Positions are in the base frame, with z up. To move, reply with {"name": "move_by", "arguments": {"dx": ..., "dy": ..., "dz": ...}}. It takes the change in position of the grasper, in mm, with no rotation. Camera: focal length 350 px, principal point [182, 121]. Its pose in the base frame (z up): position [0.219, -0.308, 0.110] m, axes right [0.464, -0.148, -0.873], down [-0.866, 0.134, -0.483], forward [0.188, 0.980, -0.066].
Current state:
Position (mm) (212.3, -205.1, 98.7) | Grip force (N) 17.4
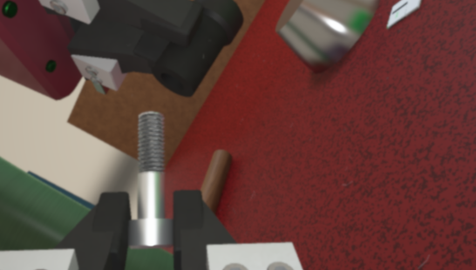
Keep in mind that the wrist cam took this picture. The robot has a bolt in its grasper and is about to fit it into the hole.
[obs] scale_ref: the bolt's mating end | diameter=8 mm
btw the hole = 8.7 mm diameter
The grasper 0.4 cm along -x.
{"name": "move_by", "arguments": {"dx": -4.0, "dy": 0.0, "dz": 0.0}}

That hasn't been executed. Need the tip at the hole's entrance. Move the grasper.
{"name": "move_by", "arguments": {"dx": 13.4, "dy": 3.2, "dz": -0.5}}
